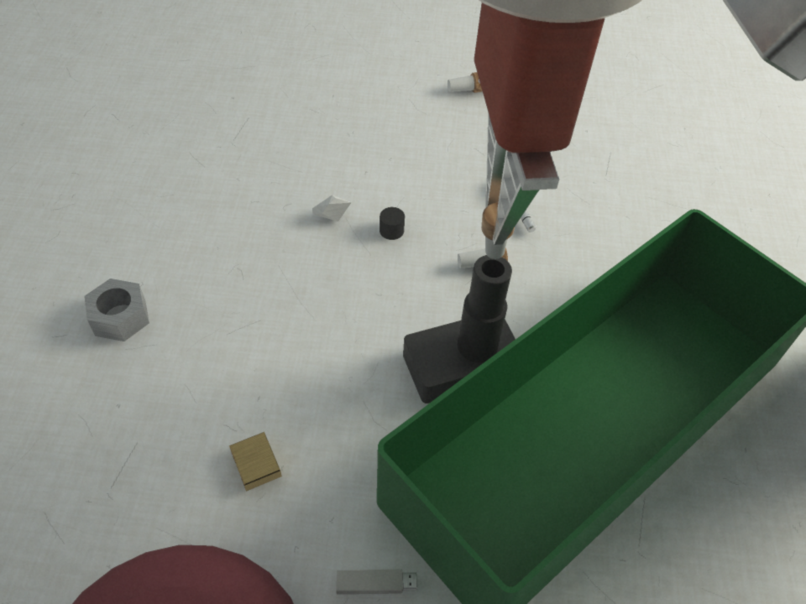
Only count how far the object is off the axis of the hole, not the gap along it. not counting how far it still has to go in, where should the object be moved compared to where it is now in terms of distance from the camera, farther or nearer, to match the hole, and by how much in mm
nearer, 2.1 mm
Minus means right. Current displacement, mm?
0.8 mm
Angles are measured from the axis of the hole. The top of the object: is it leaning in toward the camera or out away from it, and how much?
In toward the camera, 8.6 degrees
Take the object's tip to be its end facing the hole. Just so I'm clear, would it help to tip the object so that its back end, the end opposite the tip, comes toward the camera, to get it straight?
No
